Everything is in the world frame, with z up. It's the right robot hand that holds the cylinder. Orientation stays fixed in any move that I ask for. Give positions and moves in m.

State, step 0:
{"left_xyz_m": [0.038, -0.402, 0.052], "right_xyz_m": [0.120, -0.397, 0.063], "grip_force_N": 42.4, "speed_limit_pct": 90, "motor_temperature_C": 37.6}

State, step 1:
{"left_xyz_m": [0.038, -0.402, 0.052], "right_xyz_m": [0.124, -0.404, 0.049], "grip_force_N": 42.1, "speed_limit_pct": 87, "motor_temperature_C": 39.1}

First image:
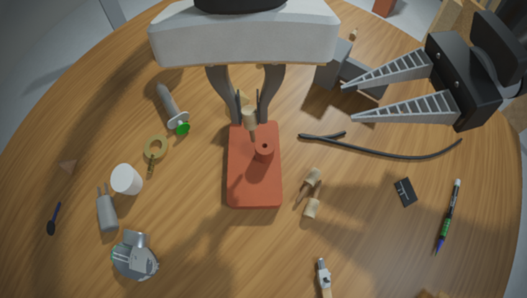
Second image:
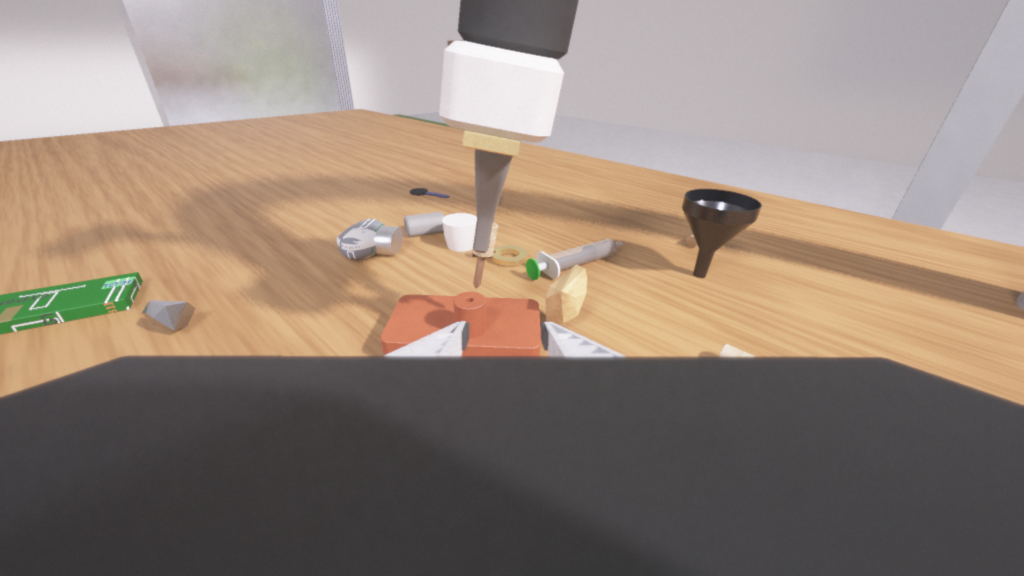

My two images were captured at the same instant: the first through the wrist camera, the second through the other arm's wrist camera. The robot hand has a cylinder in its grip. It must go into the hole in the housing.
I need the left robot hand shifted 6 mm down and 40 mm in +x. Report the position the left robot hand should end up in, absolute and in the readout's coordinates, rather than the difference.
[0.078, -0.402, 0.046]

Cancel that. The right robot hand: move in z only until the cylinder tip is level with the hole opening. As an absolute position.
[0.124, -0.404, 0.047]
